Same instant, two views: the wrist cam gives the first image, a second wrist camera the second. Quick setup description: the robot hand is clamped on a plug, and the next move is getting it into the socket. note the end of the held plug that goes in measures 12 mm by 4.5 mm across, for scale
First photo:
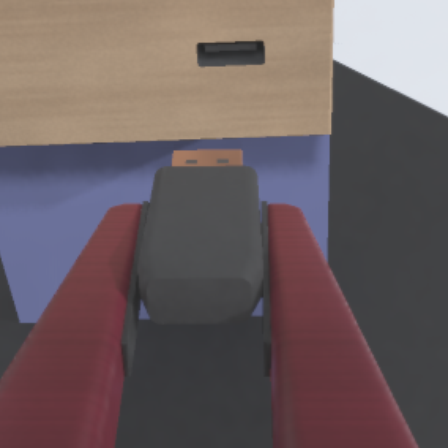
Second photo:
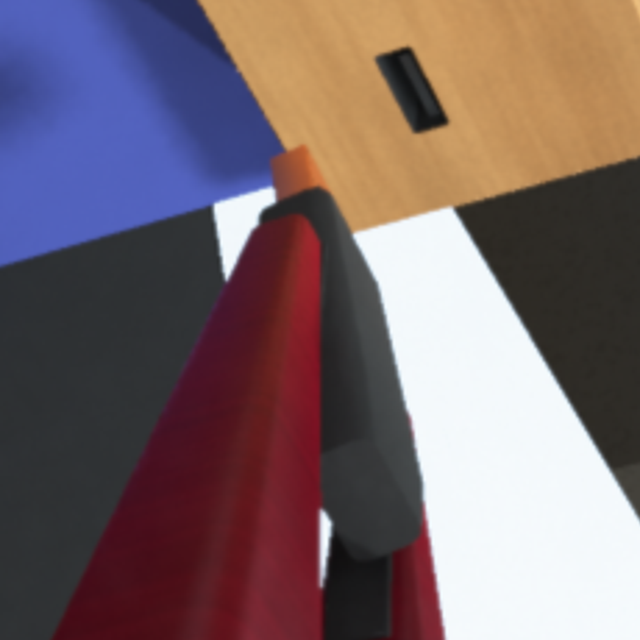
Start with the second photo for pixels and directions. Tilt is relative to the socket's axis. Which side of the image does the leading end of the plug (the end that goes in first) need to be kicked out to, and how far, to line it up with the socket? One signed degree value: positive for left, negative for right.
-14°

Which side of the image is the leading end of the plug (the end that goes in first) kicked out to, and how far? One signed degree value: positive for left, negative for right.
14°

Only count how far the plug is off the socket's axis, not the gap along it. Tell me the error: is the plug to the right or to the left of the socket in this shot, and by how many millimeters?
To the left, 9.4 millimeters

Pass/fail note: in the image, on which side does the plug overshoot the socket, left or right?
Left

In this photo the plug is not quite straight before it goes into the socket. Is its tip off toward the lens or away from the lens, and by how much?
Away from the lens, 8°

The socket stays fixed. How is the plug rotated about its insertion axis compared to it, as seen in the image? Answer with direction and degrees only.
clockwise 2 degrees

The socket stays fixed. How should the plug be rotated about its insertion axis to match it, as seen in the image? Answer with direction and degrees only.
counterclockwise 2 degrees

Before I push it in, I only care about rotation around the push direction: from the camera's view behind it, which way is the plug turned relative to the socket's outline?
Clockwise
